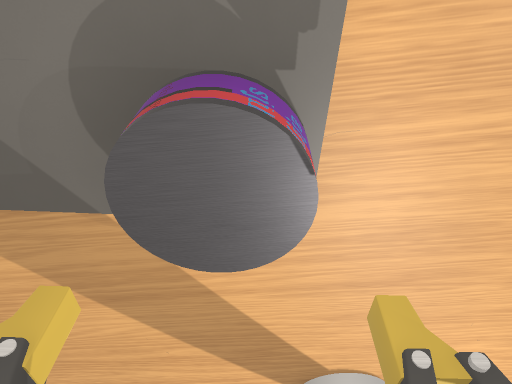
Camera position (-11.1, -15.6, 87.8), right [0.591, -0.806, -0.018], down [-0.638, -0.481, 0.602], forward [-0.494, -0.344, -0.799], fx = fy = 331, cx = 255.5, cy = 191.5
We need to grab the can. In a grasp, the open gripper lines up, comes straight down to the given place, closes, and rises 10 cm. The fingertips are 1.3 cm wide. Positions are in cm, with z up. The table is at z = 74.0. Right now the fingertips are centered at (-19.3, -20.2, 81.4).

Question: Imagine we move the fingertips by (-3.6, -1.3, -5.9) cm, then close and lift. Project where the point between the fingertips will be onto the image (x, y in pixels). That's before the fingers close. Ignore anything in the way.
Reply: (217, 247)

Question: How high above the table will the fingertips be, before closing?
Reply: 1.5 cm

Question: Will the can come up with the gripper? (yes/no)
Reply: no
